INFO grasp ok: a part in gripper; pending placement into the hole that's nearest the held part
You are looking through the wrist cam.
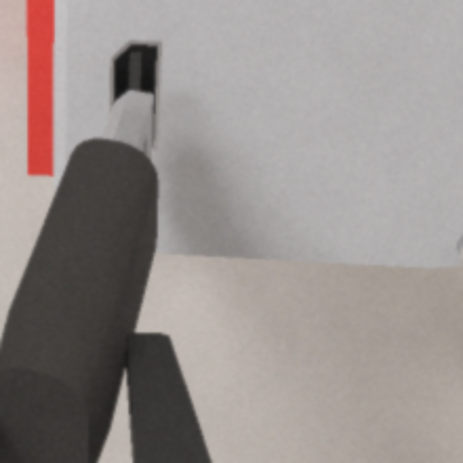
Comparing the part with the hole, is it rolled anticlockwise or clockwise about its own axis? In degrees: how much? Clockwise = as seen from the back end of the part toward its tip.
1° anticlockwise
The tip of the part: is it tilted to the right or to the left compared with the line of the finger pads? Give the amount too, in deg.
17° right
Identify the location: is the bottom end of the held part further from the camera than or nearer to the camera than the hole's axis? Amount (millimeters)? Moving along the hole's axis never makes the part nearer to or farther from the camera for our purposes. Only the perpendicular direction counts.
0.3 mm nearer
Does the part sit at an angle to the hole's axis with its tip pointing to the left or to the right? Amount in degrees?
13° right
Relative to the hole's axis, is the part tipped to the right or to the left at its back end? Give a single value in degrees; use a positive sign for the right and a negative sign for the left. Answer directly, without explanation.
-13
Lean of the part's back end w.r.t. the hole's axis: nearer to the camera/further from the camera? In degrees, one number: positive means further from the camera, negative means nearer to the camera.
+1
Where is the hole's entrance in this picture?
(134, 95)
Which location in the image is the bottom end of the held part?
(133, 140)
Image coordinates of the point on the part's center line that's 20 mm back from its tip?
(87, 285)
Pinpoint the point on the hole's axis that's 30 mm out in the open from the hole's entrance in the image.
(137, 307)
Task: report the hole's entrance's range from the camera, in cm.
12.8 cm
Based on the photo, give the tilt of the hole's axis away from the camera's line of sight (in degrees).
38
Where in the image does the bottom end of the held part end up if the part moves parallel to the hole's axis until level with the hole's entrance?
(132, 93)
